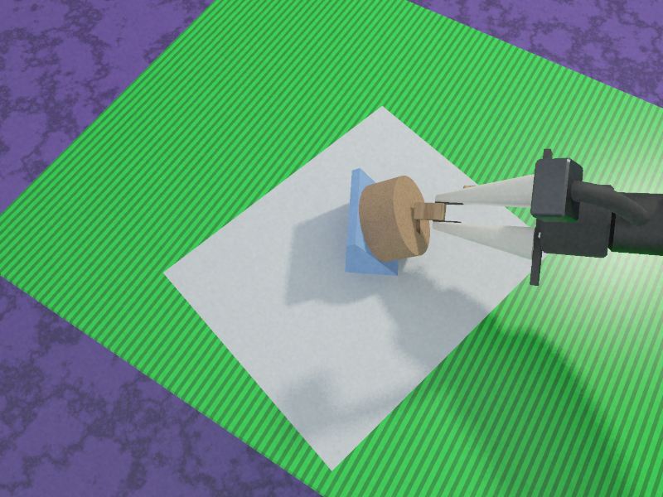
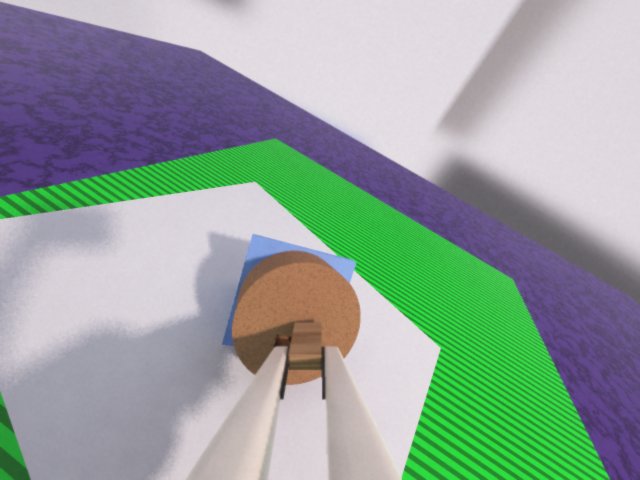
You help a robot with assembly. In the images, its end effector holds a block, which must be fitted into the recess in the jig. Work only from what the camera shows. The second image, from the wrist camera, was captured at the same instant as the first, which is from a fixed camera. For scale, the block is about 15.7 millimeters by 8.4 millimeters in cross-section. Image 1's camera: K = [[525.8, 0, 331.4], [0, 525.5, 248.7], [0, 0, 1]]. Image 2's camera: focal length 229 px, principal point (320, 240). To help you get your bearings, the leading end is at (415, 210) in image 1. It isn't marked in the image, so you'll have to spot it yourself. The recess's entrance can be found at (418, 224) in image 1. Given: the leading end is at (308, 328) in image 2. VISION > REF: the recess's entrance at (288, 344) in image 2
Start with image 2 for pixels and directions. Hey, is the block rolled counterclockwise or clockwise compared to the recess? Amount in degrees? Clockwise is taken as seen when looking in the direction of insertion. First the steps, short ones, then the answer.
Across its leading end, its midline runs from (295, 328) to (320, 328)
Matched to the recess, that would run from (296, 325) to (319, 331)
So it's rolled about 18° counterclockwise
So: 18 deg counterclockwise
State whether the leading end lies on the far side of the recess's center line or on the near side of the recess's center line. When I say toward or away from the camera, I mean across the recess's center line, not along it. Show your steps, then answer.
Image 2: leading end at (308, 328), recess at (288, 344)
Image 1: leading end at (415, 210), recess at (418, 224)
Let g be the gap along the axis, d the offset away from image 2's camera, and s the offset to the right in image 2
s ≈ 13.8 mm
In image 2 it looks -5.3 mm out along the axis: 0.55 g + 0.83 d - 0.07 s = -5.3
In image 1 it looks 0.2 mm out along the axis: 0.92 g + 0.39 d - 0.01 s = 0.2
Solving: g = 3.6 mm, d = -7.6 mm
So: Near side
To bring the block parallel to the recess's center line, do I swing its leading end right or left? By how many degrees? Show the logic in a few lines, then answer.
Leading end at (308, 328)
20 mm back along its center line: (306, 350)
If it were straight, that would be at (316, 348)
The difference has a component of 10.2 px left
At about 1.98 px/mm, that's 10.2 / 1.98 = 5.2 mm
Its back end leans asin(5.2 / 20) = 15° that way, so its leading end points right
So: 15 deg left
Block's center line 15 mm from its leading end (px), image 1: (430, 211)
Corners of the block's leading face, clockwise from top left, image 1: (415, 202), (418, 204), (416, 219), (413, 217)
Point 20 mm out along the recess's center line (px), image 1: (437, 220)
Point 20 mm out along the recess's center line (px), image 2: (293, 366)
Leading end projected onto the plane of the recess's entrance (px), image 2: (307, 325)
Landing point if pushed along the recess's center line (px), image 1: (412, 211)
